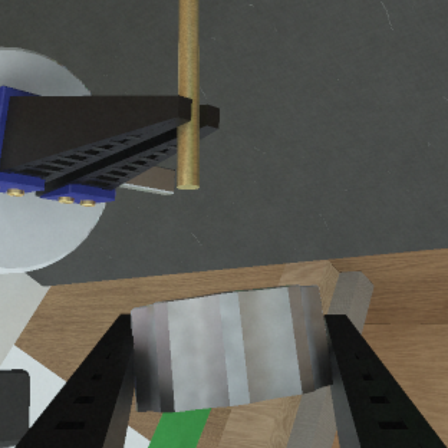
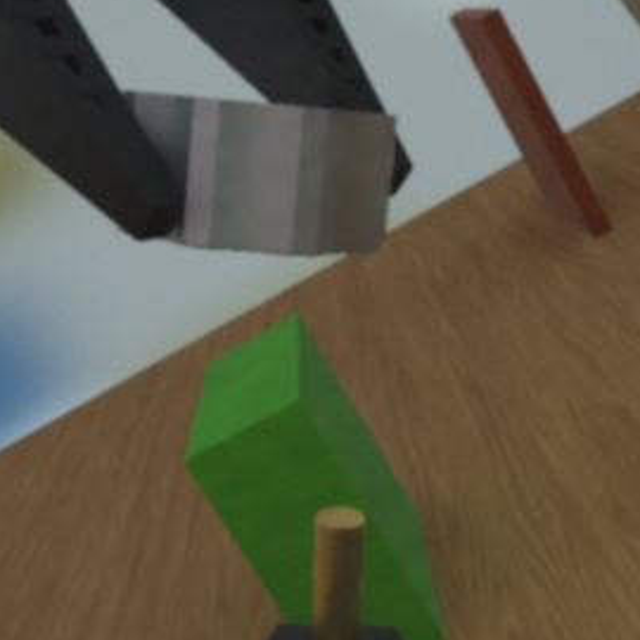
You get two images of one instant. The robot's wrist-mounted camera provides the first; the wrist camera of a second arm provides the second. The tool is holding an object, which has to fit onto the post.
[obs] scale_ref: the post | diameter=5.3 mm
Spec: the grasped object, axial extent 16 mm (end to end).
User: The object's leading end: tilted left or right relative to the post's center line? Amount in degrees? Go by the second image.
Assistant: Left, 4°
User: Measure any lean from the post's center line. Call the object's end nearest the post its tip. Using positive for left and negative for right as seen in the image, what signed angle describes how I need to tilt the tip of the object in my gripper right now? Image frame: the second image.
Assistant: -4°
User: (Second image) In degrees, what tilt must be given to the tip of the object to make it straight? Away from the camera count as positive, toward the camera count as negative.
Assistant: +4°
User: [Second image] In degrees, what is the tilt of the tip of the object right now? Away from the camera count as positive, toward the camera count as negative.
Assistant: -4°
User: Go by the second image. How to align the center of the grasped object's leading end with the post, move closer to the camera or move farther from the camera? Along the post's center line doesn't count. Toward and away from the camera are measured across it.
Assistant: Closer
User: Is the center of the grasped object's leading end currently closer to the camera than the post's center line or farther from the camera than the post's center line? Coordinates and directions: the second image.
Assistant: Farther
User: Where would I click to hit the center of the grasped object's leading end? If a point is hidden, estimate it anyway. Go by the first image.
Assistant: (225, 297)
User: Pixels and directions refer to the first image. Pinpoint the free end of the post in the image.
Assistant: (188, 187)
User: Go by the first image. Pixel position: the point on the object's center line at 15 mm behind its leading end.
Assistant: (235, 387)
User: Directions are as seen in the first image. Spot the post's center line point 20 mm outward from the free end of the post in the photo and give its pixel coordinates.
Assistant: (187, 275)
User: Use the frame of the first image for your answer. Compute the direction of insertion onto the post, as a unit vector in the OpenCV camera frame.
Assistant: [-0.03, -0.93, 0.37]
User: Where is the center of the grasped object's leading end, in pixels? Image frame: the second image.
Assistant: (250, 234)
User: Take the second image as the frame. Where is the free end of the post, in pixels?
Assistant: (340, 517)
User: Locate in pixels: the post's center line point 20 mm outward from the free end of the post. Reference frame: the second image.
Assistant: (345, 339)
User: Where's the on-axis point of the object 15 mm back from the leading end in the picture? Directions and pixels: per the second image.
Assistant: (260, 114)
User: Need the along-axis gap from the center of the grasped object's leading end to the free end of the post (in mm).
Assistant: 26.4 mm
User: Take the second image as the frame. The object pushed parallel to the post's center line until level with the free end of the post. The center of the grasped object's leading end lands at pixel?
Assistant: (248, 434)
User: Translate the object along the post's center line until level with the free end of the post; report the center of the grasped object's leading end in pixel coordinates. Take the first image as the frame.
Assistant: (223, 158)
